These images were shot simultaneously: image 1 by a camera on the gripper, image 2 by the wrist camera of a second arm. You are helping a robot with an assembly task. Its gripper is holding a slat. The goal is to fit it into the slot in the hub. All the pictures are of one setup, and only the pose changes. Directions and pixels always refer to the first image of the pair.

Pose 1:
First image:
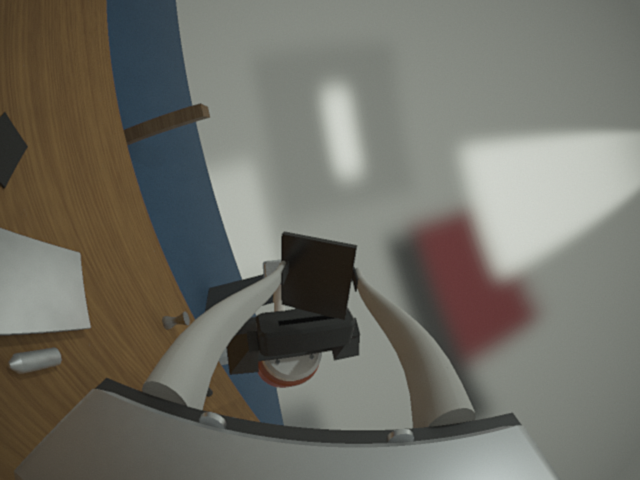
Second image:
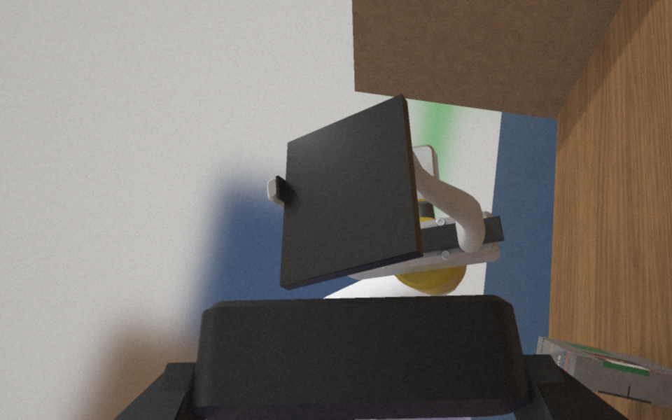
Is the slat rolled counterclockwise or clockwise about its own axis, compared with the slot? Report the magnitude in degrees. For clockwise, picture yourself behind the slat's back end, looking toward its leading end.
Clockwise, 32 deg
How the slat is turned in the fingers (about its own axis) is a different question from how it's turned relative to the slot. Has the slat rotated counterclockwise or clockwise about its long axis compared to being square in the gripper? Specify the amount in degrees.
Clockwise, 13 deg
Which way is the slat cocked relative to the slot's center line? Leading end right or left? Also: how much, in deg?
Right, 1 deg
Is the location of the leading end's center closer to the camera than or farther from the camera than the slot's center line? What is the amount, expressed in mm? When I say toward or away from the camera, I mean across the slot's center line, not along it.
Closer, 7 mm
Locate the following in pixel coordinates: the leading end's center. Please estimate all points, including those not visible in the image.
(313, 310)
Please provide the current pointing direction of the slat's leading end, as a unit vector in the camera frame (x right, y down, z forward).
[-0.08, 0.90, 0.43]

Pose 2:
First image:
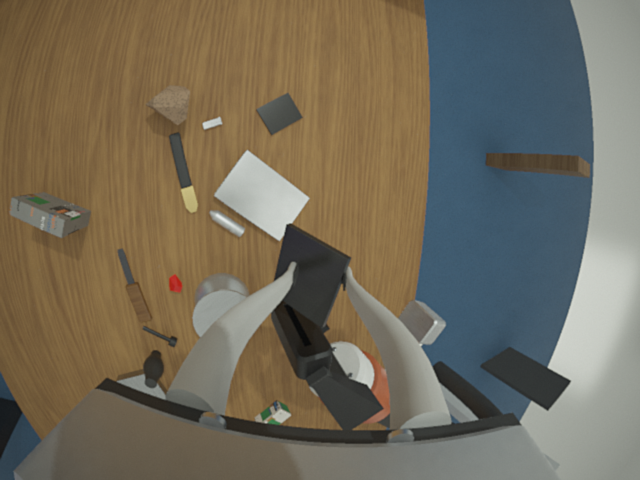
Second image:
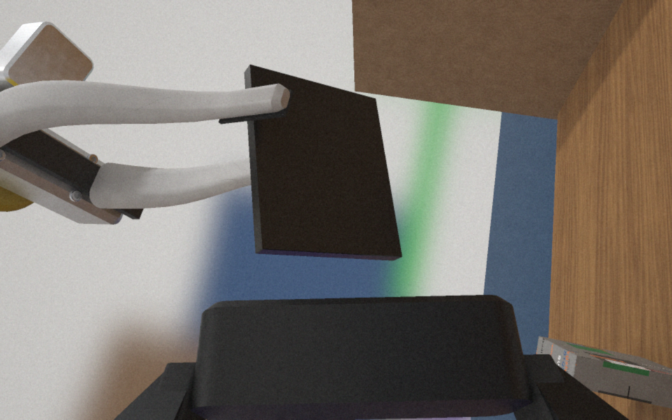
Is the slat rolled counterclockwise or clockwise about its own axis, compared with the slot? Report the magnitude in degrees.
Counterclockwise, 32 deg
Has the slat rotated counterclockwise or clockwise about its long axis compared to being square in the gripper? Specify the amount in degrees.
Clockwise, 32 deg
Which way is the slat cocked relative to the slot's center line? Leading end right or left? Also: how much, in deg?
Left, 11 deg
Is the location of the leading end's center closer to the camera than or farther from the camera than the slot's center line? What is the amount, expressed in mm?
Closer, 3 mm
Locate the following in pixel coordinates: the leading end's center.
(297, 308)
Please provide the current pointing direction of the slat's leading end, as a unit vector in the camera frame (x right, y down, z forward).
[-0.26, 0.86, 0.43]
